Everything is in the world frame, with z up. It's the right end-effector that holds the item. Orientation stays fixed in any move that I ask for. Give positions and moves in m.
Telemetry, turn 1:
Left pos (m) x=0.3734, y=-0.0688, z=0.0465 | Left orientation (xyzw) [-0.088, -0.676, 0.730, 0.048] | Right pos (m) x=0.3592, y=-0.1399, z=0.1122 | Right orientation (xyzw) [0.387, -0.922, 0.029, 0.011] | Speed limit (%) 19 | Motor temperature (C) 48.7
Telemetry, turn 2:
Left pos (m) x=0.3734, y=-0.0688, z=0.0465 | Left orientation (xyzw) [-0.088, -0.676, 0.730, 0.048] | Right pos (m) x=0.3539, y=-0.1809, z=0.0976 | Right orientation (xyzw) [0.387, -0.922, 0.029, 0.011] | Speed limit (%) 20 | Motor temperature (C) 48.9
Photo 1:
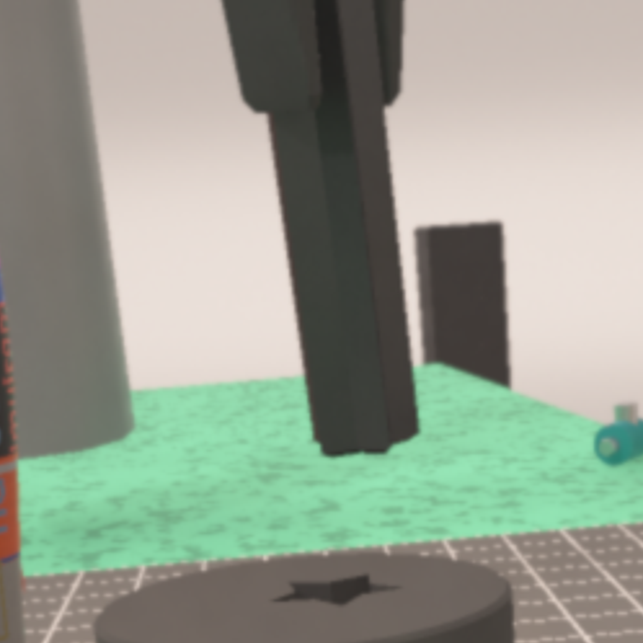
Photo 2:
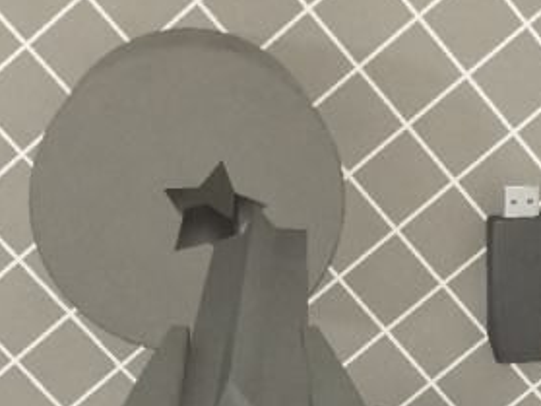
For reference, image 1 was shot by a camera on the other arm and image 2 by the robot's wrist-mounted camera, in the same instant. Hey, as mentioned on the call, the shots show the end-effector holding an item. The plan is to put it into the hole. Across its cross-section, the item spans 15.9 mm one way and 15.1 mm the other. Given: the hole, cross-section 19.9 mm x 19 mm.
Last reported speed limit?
20%
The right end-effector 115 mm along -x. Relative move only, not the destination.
x=-0.1150, y=0.0000, z=0.0000
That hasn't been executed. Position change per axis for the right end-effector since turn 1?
x=-0.0053, y=-0.0410, z=-0.0146
